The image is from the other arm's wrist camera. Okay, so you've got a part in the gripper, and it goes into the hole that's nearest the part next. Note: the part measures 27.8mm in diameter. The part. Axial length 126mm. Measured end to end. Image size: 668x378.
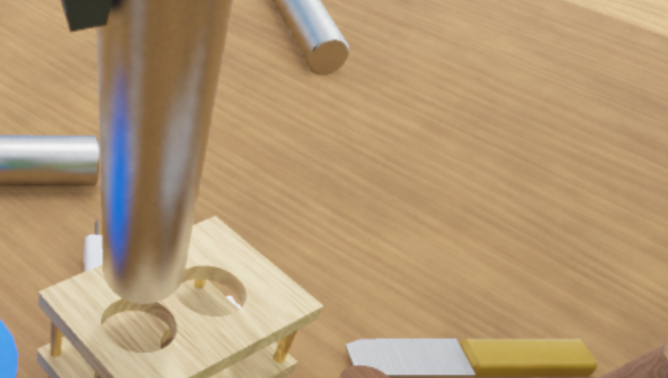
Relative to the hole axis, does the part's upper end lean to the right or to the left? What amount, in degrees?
3 deg left

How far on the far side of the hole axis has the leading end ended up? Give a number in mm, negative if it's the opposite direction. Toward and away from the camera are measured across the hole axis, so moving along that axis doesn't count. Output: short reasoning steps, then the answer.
Leading end at [143, 269], hole at [139, 324]
Gap along the axis ≈ 26.4 mm
Pushed straight in, it lands at [134, 322]
Its miss has a component of 0.7 px further from the camera
Scale that way ≈ 1.97 px/mm
Offset = 0.7 / 1.97 = 0.4 mm
=> 0.4

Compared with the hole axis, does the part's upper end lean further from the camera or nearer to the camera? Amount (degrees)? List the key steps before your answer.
If it were straight, the part would be seen about 48° from end-on
It's seen about 31° from end-on
Its upper end leans 48 - 31 = 17° nearer to the camera, so its leading end points further from the camera
=> 17 deg nearer

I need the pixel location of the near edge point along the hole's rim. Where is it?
[134, 352]

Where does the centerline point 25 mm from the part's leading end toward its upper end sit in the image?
[146, 228]

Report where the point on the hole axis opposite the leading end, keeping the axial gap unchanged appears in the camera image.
[149, 271]

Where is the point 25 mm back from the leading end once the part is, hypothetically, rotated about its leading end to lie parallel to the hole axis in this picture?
[153, 211]
